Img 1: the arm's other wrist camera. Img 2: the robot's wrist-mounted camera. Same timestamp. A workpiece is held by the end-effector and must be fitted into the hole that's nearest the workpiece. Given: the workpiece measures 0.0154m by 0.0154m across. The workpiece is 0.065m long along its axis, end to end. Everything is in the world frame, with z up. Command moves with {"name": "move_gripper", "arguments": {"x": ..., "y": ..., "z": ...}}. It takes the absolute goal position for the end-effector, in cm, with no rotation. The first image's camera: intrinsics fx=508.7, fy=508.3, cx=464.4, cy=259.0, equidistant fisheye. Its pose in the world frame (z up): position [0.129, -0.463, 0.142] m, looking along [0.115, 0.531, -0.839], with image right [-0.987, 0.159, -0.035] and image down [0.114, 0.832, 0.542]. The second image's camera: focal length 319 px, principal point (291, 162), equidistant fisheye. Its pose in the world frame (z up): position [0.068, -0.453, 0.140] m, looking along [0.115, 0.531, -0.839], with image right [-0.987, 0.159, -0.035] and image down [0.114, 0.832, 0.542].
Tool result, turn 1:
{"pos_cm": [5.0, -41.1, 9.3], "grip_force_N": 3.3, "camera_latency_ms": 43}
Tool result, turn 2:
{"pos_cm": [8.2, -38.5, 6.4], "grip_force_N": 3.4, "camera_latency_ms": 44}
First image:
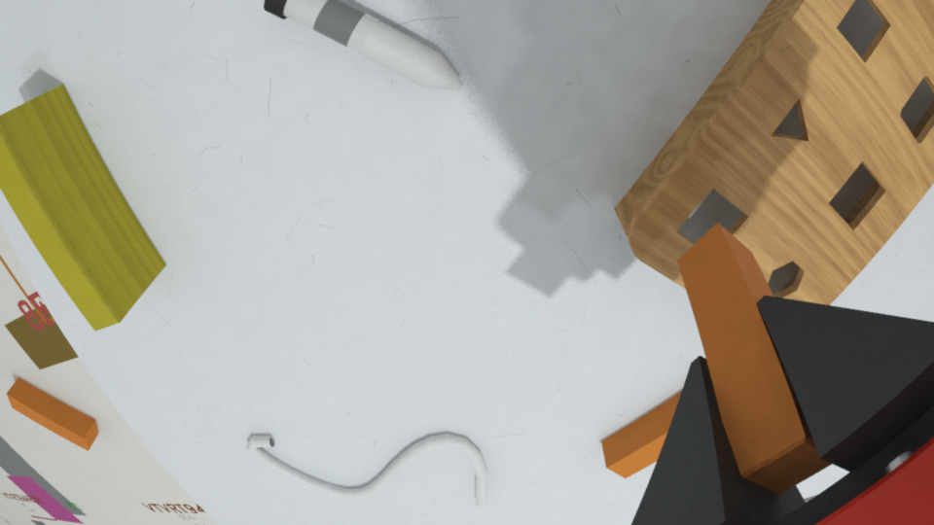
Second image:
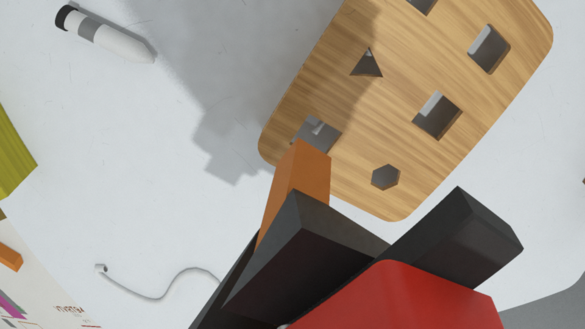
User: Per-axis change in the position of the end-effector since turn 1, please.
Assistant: [3.2, 2.6, -2.9]
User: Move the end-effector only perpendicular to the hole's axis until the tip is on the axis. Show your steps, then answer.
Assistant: Now at [8.2, -38.5, 6.4]
Move by [-0.5, -0.1, 0.0]
x: 8.2 - 0.5 = 7.7
y: -38.5 - 0.1 = -38.6
z: 6.4 + 0.0 = 6.4
Final answer: {"name": "move_gripper", "arguments": {"x": 7.7, "y": -38.6, "z": 6.4}}
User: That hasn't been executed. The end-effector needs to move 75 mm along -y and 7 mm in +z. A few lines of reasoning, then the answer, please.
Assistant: Now at [8.2, -38.5, 6.4]
Move by [0.0, -7.5, 0.7]
x: 8.2 + 0.0 = 8.2
y: -38.5 - 7.5 = -46.0
z: 6.4 + 0.7 = 7.1
Final answer: {"name": "move_gripper", "arguments": {"x": 8.2, "y": -46.0, "z": 7.1}}
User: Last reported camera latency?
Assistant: 44 ms
